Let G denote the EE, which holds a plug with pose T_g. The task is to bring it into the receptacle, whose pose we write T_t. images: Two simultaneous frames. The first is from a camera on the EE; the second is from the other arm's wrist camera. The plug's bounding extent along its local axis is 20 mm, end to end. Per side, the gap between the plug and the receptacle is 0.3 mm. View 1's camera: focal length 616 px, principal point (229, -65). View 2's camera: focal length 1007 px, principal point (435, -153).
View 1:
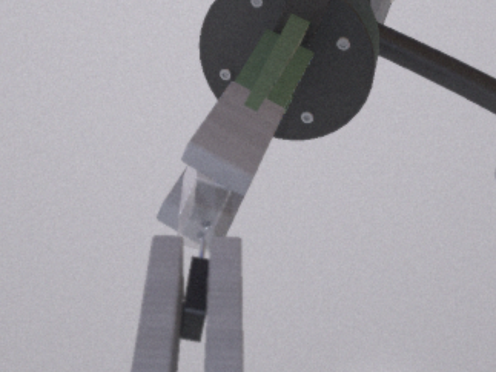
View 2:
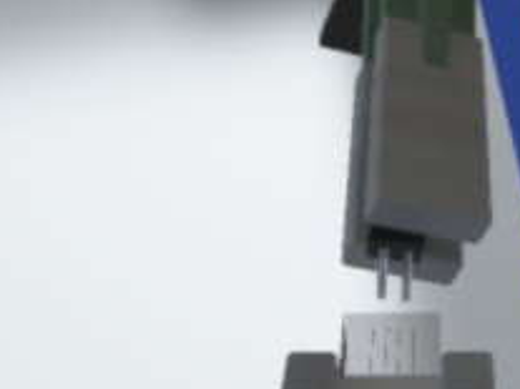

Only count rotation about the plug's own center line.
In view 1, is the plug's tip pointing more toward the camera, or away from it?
away

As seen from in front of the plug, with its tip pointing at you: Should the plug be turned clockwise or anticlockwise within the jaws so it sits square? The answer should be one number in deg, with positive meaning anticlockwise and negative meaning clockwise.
-8.4

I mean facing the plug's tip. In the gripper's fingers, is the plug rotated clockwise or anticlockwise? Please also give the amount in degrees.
anticlockwise, 8.4 deg

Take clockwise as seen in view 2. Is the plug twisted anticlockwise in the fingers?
yes

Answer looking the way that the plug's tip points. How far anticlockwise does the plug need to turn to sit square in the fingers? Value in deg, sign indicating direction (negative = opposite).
8.4
